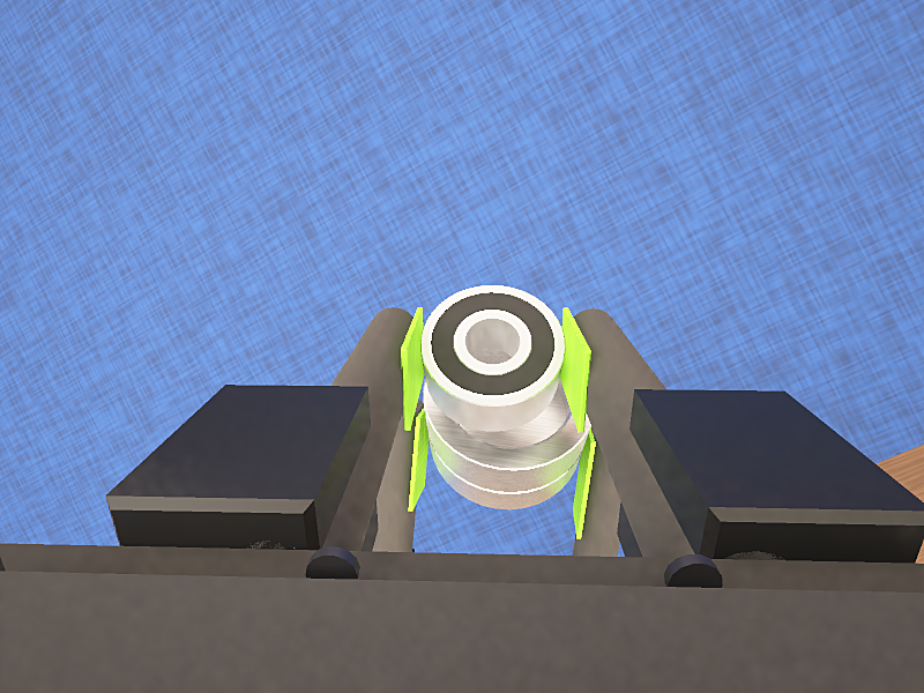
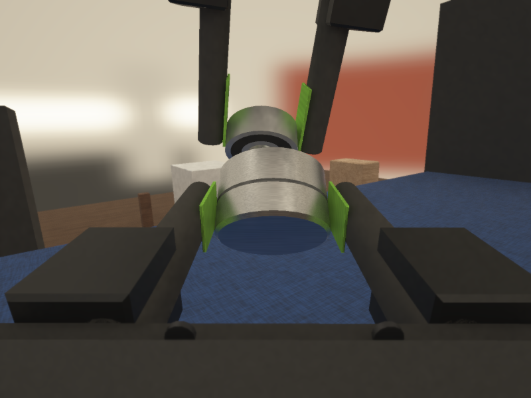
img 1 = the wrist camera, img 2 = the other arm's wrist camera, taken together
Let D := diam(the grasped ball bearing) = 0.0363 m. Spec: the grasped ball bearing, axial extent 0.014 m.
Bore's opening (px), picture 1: (509, 388)
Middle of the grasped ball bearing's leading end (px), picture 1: (491, 369)
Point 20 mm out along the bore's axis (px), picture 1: (512, 348)
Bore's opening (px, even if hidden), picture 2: (271, 178)
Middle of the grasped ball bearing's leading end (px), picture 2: (261, 152)
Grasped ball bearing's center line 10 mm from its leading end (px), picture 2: (261, 136)
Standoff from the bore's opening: 13.2 mm
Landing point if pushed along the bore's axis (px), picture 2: (261, 175)
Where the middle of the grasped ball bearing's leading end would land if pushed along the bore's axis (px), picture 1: (490, 395)
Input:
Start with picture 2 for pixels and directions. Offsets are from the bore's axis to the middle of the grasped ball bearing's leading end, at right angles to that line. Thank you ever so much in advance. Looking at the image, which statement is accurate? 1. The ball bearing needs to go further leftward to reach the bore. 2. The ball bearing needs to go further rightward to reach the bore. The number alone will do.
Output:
2
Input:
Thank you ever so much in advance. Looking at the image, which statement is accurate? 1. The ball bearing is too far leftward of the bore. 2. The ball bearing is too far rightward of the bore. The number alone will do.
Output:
1
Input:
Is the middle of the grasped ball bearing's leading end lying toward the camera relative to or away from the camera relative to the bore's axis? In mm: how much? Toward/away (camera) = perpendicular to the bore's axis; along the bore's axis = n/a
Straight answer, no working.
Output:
3.2 mm toward
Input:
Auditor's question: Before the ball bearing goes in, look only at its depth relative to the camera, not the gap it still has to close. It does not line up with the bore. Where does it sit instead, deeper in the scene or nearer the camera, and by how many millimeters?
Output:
Nearer the camera, 3.2 mm
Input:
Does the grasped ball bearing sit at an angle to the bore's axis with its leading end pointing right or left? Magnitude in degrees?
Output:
0°
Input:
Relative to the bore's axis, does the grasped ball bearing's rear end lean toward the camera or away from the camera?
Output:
Toward
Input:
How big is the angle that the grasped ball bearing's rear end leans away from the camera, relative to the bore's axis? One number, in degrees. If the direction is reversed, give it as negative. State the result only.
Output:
-4
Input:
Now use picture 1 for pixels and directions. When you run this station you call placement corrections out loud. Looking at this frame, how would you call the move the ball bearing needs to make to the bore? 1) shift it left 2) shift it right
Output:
2
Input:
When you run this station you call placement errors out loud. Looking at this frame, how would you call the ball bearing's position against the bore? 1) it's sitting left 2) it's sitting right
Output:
1
